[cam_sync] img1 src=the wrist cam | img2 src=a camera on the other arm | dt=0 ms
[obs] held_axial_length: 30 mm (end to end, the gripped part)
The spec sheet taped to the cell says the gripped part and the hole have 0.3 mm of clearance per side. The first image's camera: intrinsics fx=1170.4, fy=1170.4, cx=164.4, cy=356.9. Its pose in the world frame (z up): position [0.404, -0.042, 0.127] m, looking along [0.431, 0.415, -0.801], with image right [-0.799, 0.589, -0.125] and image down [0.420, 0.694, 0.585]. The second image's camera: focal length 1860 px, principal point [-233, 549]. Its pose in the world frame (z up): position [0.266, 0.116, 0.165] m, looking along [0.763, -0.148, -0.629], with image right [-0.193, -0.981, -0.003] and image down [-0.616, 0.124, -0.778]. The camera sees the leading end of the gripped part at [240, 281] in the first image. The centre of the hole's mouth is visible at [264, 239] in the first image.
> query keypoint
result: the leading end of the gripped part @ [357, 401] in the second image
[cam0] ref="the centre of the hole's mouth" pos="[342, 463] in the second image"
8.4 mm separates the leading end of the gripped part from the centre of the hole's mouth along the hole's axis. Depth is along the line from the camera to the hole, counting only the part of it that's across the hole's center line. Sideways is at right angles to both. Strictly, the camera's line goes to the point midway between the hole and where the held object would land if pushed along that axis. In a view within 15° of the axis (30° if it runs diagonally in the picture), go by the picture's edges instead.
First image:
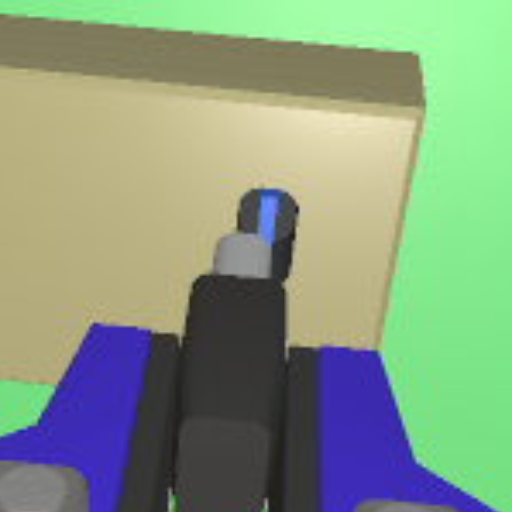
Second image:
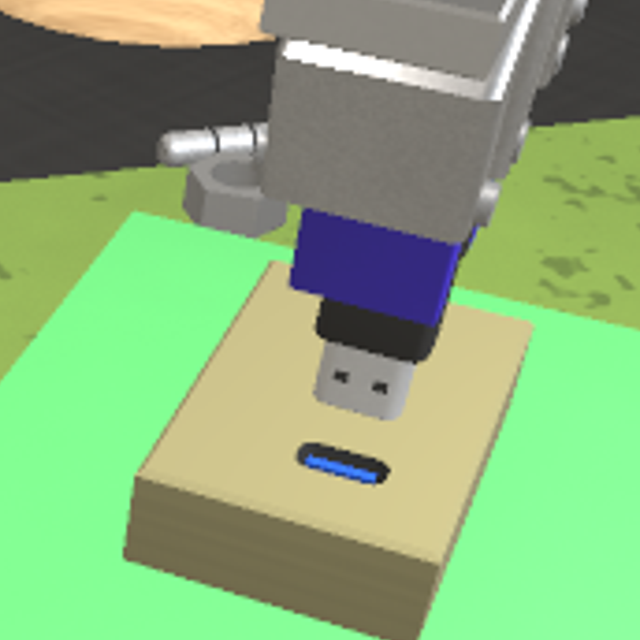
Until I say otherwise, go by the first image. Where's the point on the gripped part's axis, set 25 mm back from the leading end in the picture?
[224, 440]

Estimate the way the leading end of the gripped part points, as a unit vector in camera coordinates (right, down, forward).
[0.10, -0.57, 0.82]

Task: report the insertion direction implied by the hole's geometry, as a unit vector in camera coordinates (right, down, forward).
[0.12, -0.58, 0.80]

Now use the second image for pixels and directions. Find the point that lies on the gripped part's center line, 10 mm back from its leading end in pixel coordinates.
[374, 336]

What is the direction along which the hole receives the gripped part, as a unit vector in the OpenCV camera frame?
[0.00, 0.78, 0.63]

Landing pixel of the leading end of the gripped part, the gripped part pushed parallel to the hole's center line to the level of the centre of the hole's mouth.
[345, 455]

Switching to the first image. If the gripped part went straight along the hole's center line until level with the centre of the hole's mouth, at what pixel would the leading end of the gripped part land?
[245, 238]

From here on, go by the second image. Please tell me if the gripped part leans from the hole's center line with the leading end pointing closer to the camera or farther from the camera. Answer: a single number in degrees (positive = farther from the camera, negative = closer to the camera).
+1

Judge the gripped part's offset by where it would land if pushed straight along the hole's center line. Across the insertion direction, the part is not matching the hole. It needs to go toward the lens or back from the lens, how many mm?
Toward the lens, 2.0 mm.

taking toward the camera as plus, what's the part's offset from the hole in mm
-2.0 mm

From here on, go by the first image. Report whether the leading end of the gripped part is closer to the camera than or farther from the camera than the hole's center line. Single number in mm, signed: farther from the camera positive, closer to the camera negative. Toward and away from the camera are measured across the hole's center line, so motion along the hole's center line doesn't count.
+0.2

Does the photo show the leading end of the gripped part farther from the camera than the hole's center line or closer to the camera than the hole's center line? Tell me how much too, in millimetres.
farther, 0.2 mm
